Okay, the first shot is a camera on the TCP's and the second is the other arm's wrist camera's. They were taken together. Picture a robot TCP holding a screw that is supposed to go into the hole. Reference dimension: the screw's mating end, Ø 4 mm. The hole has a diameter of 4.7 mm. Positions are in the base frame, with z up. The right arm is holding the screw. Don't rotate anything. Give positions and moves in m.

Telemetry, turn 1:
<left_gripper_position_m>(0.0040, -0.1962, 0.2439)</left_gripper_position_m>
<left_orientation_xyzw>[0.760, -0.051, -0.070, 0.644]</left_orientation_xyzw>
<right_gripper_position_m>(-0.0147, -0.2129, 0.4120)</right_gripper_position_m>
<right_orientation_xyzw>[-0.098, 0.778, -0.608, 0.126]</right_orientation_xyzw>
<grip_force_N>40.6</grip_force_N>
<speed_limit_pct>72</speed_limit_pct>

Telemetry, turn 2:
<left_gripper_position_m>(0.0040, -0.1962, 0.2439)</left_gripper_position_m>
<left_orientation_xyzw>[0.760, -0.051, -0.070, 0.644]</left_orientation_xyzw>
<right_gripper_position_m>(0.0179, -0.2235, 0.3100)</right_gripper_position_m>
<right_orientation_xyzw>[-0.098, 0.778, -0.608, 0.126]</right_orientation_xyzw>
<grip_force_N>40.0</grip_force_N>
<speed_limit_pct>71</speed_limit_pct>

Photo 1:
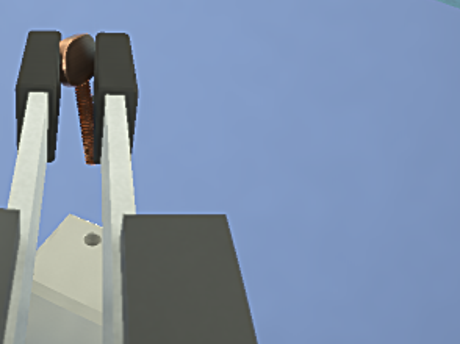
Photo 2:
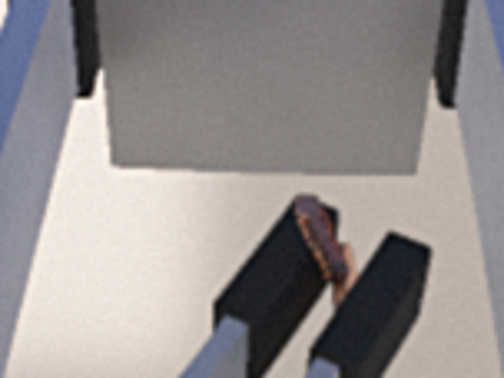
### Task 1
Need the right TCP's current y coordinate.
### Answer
-0.2235
